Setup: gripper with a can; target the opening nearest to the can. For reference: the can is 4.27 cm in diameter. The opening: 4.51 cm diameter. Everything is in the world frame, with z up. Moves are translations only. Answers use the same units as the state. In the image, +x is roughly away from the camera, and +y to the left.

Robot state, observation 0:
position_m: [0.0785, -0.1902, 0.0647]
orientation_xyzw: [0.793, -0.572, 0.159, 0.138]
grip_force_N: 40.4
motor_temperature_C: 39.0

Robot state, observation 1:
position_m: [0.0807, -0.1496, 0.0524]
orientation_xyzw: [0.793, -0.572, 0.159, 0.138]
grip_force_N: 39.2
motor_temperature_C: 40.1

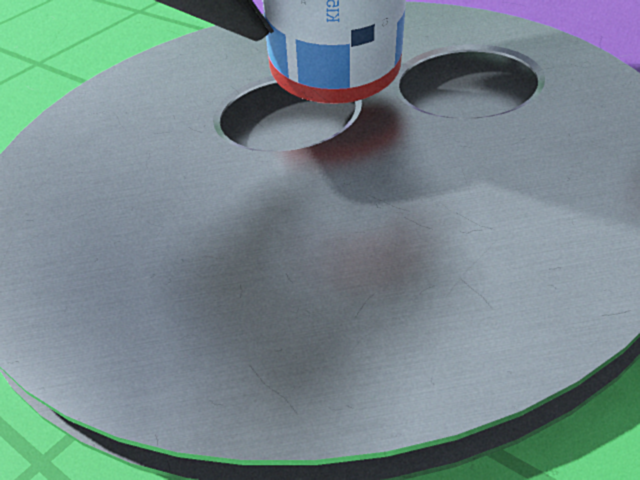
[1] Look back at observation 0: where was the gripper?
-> [0.0785, -0.1902, 0.0647]
